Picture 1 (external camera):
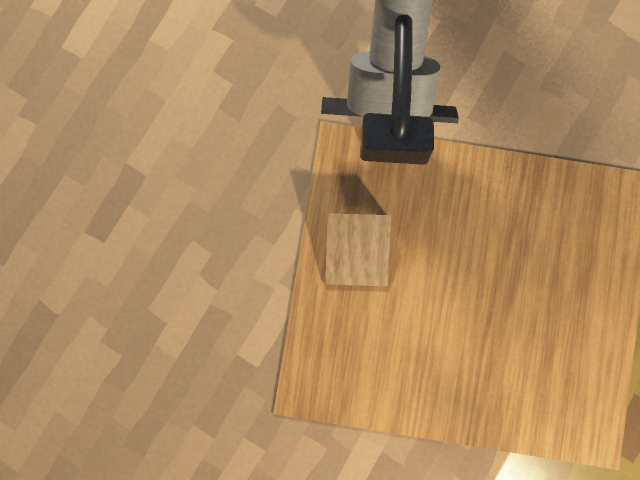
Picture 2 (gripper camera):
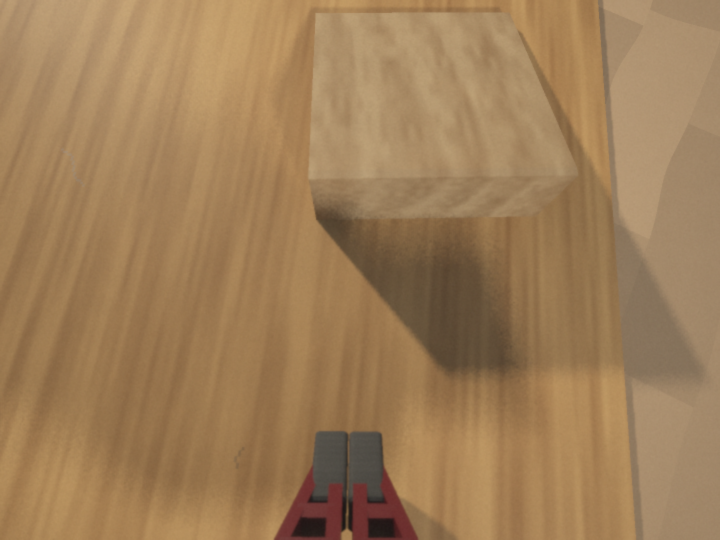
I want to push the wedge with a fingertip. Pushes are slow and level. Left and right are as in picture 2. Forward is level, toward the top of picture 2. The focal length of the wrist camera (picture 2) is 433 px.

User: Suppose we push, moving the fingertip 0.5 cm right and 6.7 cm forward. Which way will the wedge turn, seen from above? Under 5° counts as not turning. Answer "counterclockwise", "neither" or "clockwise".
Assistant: clockwise

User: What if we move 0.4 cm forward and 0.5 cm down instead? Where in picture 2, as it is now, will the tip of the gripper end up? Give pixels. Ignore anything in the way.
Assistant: [348, 424]

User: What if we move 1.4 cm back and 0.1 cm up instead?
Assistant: [348, 522]

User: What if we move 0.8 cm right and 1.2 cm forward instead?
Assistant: [386, 389]

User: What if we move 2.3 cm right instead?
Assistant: [457, 447]
